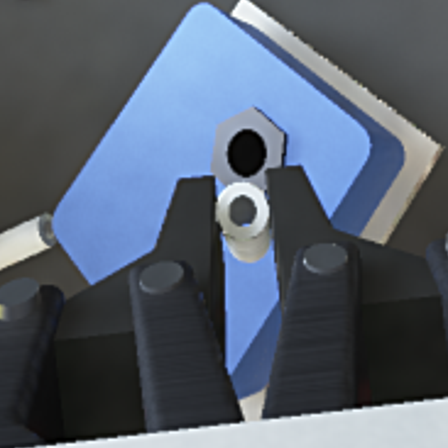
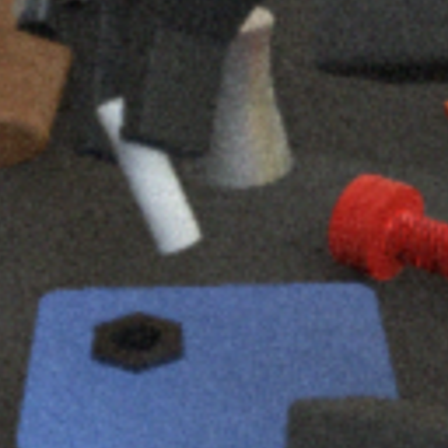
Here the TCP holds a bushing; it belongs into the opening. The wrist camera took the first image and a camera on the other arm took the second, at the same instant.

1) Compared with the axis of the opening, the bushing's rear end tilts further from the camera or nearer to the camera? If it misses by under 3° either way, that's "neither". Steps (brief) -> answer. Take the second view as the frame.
If it were straight, the bushing would be seen about 62° from end-on
It's seen about 78° from end-on
Its rear end leans 78 - 62 = 16° further from the camera, so its tip points nearer to the camera
So: Further
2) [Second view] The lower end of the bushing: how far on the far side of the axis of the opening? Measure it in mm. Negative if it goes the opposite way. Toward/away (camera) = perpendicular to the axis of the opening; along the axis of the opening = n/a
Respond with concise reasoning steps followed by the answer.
The second view: tip at [180, 243], opening at [137, 337]
The first view: tip at [248, 237], opening at [246, 152]
Let g be the gap along the axis, d the offset away from the second view's camera, and s the offset to the right in the second view
s ≈ 7.4 mm
In the second view it looks 14.5 mm out along the axis: 0.85 g + 0.52 d - 0.01 s = 14.5
In the first view it looks -2.3 mm out along the axis: 0.46 g - 0.79 d + 0.4 s = -2.3
Solving: g = 9.6 mm, d = 12.3 mm
So: 12.3
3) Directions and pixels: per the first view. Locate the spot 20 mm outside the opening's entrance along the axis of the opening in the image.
[189, 142]
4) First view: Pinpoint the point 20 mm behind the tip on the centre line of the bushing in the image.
[244, 216]
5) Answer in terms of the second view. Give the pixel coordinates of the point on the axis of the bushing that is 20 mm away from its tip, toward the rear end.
[129, 129]
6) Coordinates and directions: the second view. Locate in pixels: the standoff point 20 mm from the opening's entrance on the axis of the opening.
[131, 222]
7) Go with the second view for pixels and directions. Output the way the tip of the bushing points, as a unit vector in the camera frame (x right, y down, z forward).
[0.41, 0.89, 0.19]
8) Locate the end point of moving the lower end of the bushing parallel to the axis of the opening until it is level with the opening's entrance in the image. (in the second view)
[182, 296]
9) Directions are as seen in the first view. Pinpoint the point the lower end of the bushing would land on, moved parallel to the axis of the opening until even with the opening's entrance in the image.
[274, 236]
